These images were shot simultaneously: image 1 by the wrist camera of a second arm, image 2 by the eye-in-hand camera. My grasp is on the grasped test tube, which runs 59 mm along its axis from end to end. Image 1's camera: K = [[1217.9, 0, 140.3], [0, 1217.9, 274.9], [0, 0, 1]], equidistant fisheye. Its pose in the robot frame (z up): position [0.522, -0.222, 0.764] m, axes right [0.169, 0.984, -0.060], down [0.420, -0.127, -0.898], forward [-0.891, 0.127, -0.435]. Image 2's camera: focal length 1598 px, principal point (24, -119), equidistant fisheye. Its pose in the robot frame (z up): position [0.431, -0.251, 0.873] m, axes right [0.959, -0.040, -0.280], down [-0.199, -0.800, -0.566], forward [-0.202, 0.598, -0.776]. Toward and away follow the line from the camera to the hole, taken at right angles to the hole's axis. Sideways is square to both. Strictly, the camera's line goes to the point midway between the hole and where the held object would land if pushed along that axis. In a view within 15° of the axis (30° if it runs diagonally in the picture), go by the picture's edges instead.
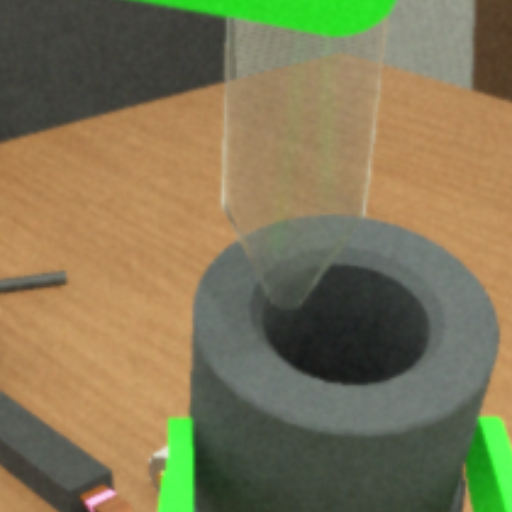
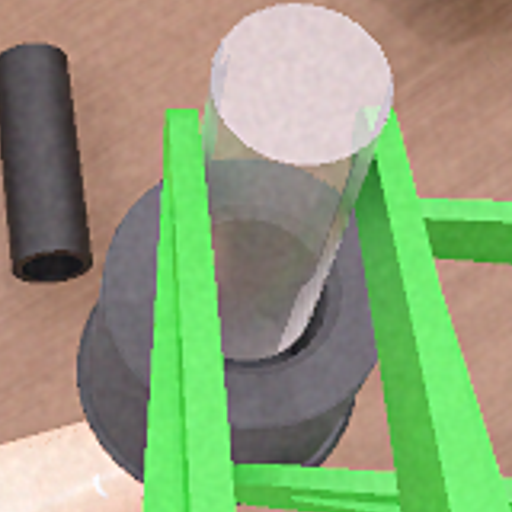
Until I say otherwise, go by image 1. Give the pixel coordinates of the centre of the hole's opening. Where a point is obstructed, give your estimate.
(348, 313)
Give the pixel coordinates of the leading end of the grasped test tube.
(286, 298)
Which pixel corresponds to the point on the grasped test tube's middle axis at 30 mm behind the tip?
(304, 59)
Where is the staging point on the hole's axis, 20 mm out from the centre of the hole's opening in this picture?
(369, 167)
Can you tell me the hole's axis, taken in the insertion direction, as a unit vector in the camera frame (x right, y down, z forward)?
[0.01, 0.73, 0.68]
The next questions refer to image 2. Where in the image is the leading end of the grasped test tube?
(232, 337)
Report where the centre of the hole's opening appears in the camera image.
(250, 287)
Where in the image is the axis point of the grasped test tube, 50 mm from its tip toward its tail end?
(288, 133)
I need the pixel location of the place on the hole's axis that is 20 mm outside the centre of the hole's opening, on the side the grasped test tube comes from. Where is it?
(278, 214)
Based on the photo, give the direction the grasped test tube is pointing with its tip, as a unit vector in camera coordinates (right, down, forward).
[0.02, 0.59, 0.80]
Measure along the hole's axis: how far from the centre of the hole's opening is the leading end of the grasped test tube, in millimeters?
0.7 mm
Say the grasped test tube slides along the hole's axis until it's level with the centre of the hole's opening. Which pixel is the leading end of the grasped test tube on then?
(231, 339)
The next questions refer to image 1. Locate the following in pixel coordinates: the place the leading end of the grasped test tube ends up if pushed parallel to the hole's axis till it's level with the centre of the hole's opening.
(285, 302)
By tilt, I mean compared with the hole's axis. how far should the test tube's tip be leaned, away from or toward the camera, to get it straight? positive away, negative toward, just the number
+2.0°
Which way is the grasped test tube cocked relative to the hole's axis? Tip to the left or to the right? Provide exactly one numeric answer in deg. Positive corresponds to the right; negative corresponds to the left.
1.1
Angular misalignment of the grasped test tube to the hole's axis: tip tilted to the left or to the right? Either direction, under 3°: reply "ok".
ok
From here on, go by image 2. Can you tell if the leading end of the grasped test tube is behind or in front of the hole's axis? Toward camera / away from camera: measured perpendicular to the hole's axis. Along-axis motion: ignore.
in front
